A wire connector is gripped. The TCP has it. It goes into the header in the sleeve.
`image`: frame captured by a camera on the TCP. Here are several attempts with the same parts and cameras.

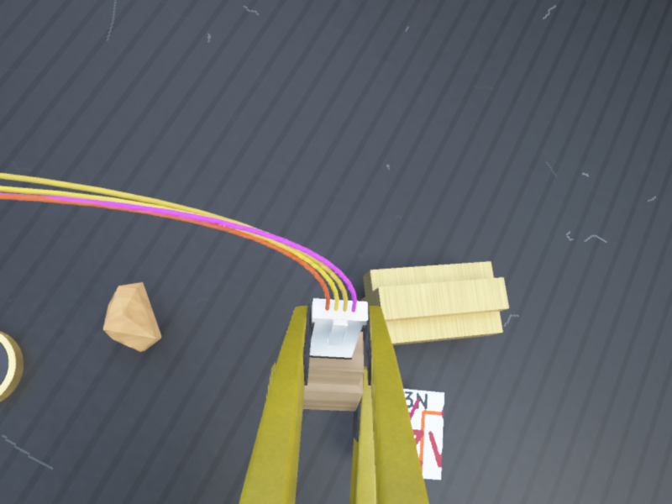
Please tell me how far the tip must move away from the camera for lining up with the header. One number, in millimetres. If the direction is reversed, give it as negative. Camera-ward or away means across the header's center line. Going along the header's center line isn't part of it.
0.3
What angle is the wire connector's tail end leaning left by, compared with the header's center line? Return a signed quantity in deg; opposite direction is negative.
0
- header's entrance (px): x=329, y=349
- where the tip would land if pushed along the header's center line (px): x=329, y=350

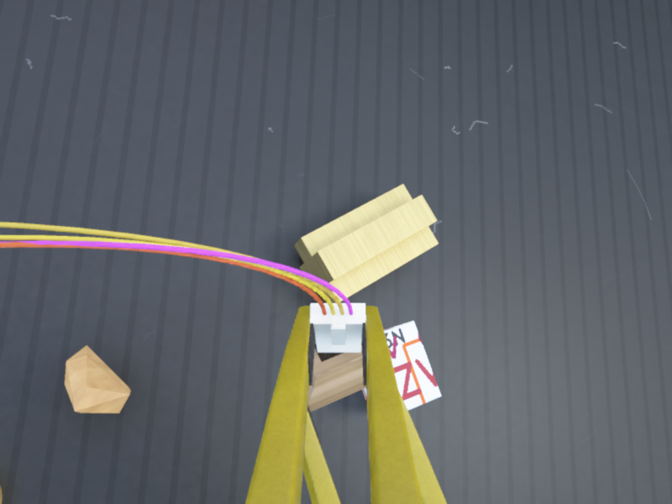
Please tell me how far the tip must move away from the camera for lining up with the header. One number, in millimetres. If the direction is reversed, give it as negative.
0.2
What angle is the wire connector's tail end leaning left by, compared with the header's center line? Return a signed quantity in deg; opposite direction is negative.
5
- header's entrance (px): x=337, y=344
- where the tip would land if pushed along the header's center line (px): x=338, y=345

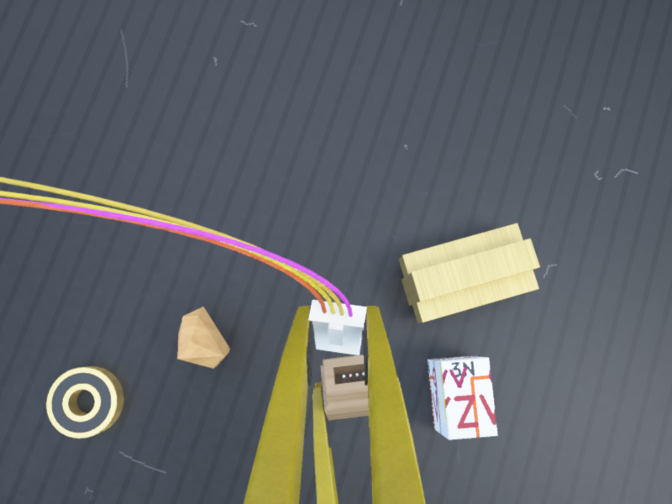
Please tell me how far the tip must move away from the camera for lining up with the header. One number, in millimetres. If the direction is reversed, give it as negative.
0.4
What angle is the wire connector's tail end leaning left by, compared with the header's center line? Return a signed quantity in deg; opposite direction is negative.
-3
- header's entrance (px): x=353, y=373
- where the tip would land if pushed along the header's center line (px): x=346, y=376

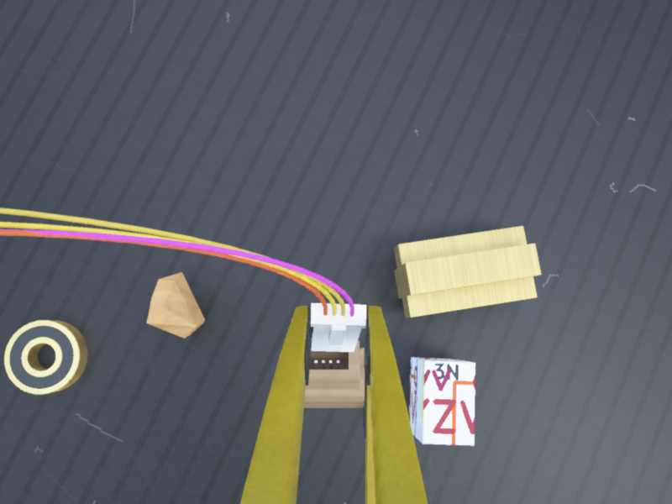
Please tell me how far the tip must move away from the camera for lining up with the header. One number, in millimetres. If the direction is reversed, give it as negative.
-0.9
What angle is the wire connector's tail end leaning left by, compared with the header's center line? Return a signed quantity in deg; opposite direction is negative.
-6
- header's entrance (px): x=326, y=360
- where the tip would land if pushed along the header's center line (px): x=333, y=356

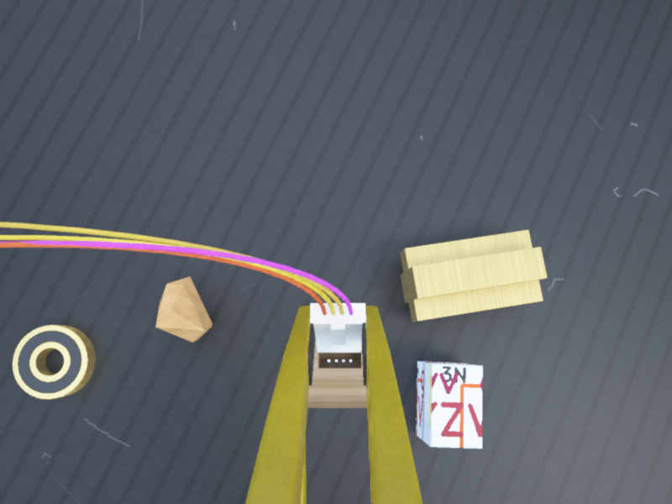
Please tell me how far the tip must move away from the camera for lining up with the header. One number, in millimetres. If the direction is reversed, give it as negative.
0.0
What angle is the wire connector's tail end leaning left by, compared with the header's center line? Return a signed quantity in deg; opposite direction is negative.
0
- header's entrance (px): x=339, y=359
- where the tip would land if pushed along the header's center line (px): x=339, y=359

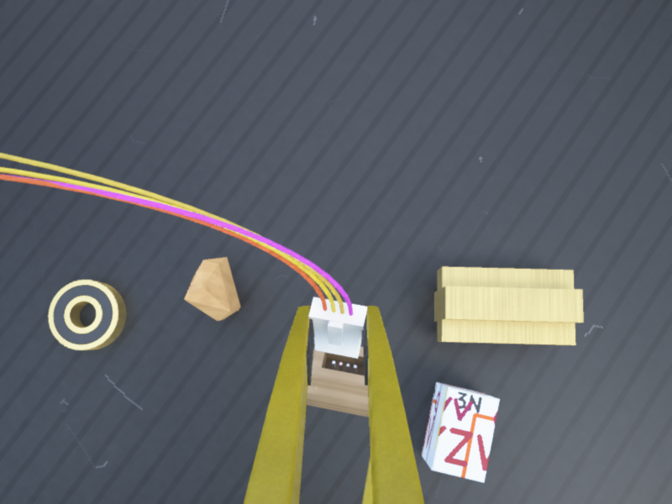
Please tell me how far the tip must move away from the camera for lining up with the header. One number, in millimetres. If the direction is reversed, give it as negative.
-0.3
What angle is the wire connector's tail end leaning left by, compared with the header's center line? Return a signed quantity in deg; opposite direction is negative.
-1
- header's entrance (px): x=344, y=362
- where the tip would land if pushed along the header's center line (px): x=338, y=361

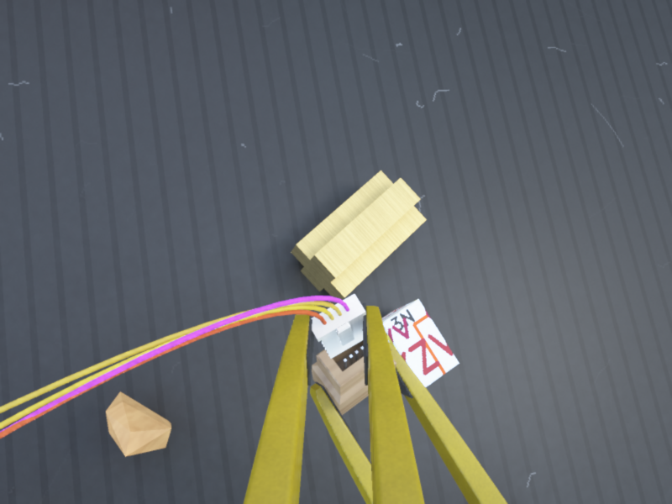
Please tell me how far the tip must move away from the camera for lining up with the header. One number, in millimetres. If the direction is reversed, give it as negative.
1.7
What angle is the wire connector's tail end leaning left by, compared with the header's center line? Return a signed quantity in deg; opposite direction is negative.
5
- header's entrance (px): x=353, y=352
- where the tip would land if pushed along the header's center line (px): x=345, y=357

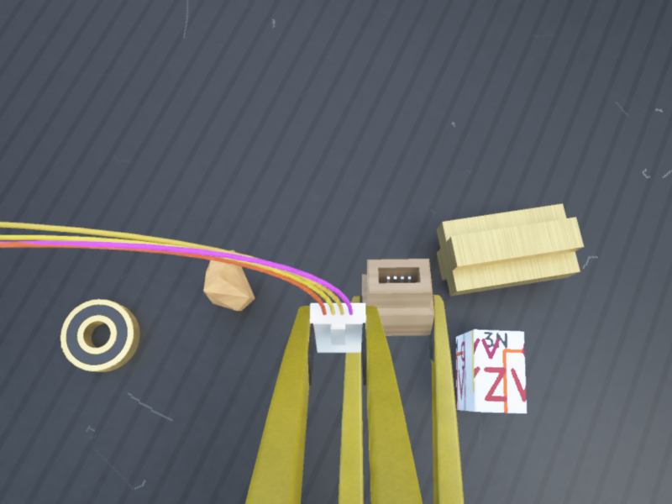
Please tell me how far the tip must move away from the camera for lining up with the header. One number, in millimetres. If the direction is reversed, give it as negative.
23.9
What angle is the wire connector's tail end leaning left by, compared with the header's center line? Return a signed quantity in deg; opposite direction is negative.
-1
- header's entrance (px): x=399, y=275
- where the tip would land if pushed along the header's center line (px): x=339, y=351
